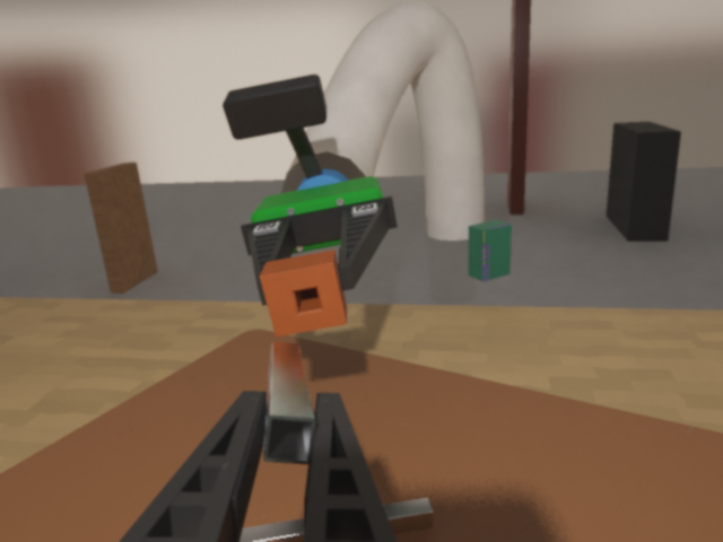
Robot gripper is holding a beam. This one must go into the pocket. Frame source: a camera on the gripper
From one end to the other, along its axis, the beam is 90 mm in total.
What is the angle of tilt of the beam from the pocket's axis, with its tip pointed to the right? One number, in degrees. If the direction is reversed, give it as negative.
-4
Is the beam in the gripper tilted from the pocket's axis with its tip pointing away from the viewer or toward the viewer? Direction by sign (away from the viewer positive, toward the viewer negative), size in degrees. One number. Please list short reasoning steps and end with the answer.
If it were straight, the beam would be seen about 28° from end-on
It's seen about 11° from end-on
Its back end leans 28 - 11 = 17° toward the viewer, so its tip points away from the viewer
So: 17
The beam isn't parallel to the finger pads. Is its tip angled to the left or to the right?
left
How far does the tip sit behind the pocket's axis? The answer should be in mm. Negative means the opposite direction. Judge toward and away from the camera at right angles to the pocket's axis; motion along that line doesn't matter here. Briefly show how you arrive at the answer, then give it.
Tip at x=284, y=355, pocket at x=307, y=300
Gap along the axis ≈ 52.9 mm
Pushed straight in, it lands at x=297, y=302
Its miss has a component of 4.0 px away from the viewer
Scale that way ≈ 2.04 px/mm
Offset = 4.0 / 2.04 = 2.0 mm
So: 2.0
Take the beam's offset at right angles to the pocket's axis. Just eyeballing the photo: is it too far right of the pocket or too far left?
It's too far left.
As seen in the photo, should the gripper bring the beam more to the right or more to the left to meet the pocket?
It should bring it more to the right.
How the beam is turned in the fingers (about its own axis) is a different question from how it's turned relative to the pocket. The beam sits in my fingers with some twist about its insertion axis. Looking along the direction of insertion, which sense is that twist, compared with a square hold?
Clockwise
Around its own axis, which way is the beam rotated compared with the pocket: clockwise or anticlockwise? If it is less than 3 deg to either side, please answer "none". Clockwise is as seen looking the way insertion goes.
clockwise
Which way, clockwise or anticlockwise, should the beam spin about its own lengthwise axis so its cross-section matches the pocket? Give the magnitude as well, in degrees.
anticlockwise, 19 deg
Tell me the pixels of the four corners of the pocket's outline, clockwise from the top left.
x=293, y=292, x=316, y=288, x=321, y=309, x=298, y=313
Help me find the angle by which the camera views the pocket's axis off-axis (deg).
22 deg
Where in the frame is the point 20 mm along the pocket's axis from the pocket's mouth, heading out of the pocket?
x=304, y=318
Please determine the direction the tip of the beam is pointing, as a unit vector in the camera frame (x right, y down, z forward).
[-0.15, -0.05, 0.99]
